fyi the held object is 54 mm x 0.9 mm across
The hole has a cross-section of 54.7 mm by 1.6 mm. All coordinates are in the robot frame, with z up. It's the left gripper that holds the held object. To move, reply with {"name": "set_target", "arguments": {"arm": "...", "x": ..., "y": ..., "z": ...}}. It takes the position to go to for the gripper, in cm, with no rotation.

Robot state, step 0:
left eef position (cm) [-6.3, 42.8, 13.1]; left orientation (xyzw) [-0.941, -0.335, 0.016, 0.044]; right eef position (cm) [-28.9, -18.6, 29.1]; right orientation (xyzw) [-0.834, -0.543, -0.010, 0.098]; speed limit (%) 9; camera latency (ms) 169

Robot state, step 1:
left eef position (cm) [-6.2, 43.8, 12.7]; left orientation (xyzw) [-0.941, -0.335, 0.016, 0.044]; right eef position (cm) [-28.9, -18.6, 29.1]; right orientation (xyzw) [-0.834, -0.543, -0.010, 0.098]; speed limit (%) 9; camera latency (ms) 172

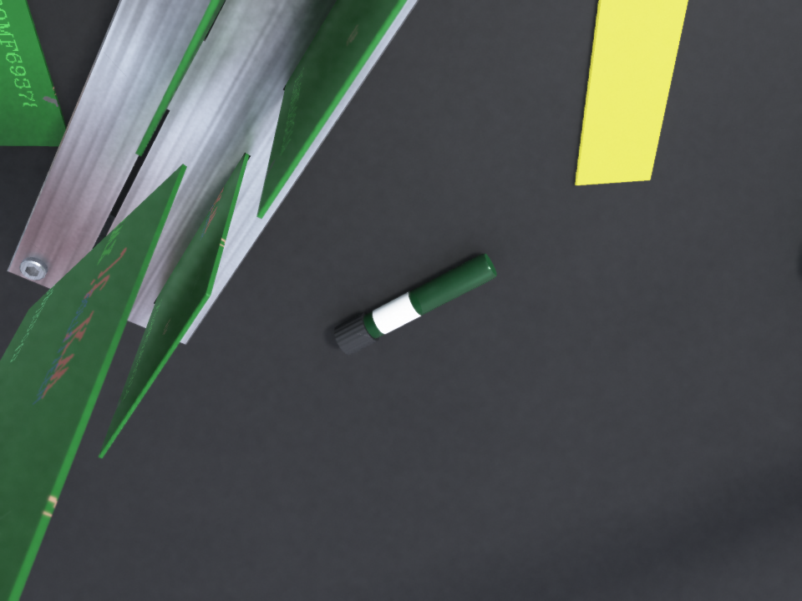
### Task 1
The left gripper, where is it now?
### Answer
[-6.2, 43.8, 12.7]
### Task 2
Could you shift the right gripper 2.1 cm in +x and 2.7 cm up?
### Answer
{"name": "set_target", "arguments": {"arm": "right", "x": -26.8, "y": -18.6, "z": 31.8}}
